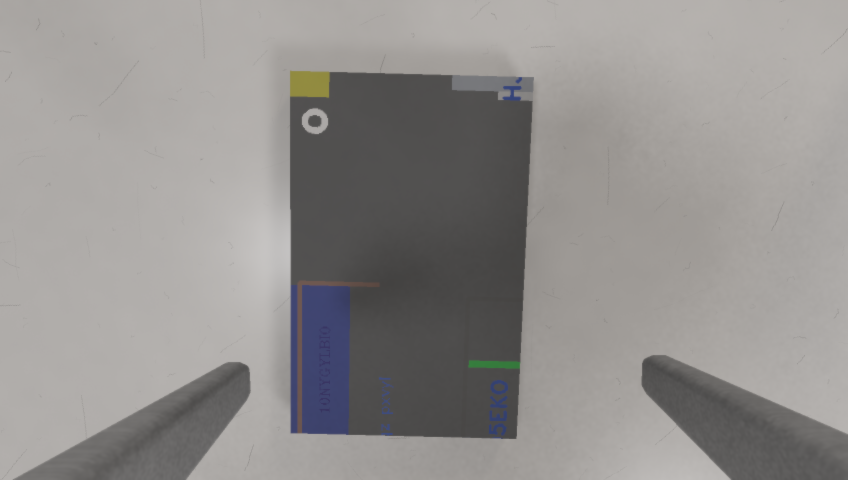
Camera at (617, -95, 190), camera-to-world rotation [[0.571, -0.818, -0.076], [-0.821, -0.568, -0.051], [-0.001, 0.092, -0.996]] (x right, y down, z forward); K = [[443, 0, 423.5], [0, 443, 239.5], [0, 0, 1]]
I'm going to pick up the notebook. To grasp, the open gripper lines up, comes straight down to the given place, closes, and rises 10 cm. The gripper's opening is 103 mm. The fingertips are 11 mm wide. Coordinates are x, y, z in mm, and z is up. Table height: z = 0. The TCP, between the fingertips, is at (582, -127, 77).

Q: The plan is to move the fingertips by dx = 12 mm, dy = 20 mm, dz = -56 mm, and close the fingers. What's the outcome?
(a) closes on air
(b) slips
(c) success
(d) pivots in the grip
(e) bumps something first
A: a

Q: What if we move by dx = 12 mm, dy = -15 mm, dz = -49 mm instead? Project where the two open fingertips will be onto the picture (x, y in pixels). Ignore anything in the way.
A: (352, 324) and (629, 319)

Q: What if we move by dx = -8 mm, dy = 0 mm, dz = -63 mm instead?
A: (300, 333) and (553, 329)

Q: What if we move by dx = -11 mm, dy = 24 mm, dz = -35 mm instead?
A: (214, 325) and (517, 320)

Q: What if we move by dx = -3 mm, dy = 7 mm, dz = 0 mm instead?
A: (220, 375) and (612, 369)

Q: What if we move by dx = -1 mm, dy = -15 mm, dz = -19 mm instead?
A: (315, 384) and (650, 379)
